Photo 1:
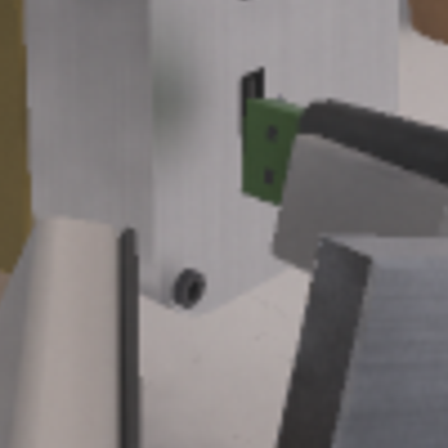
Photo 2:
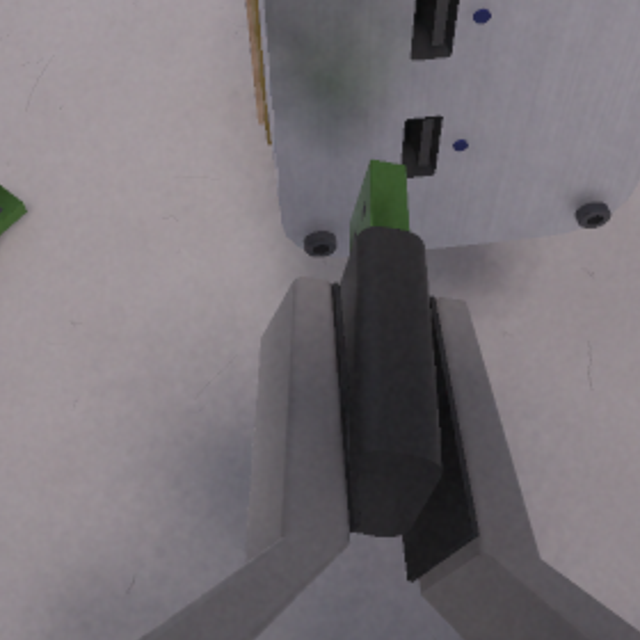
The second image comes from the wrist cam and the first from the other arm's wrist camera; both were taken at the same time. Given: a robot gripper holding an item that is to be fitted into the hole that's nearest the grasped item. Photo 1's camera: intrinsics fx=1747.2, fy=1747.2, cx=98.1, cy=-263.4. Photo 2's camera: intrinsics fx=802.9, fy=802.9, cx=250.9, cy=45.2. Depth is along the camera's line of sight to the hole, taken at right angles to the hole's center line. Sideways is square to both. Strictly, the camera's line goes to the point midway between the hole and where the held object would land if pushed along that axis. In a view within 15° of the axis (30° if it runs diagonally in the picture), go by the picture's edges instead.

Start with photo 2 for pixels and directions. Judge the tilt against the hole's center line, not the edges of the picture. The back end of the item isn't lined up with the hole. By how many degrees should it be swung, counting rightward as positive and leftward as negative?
+8°
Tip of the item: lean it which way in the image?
Left
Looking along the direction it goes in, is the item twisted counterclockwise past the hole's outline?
No.
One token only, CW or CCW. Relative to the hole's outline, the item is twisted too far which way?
CW
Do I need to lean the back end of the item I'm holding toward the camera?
No.
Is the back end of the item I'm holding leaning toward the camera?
Yes.
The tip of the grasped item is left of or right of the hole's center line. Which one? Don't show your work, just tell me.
left
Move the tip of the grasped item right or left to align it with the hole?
right
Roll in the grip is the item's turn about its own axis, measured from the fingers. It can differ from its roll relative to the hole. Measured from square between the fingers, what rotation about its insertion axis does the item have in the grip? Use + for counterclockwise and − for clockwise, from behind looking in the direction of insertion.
7°
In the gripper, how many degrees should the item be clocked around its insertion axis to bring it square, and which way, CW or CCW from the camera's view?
7° CW
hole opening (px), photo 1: (252, 115)
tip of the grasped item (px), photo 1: (256, 145)
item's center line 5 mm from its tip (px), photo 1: (281, 153)
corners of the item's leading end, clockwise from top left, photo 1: (245, 98), (272, 97), (266, 191), (239, 193)
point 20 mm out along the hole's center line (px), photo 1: (374, 158)
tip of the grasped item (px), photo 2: (376, 194)
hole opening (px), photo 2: (420, 148)
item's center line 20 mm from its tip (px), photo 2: (379, 331)
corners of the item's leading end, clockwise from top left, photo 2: (370, 157), (406, 164), (383, 228), (349, 222)
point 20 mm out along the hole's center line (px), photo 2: (460, 282)
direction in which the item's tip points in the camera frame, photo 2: [0.11, -0.58, 0.80]
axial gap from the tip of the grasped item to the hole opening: 6.6 mm
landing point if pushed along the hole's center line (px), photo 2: (367, 153)
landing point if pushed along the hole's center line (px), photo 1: (217, 131)
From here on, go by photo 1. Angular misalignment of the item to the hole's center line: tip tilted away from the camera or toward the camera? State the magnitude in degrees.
away, 13°
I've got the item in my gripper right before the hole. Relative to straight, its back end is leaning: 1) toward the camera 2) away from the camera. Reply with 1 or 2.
1
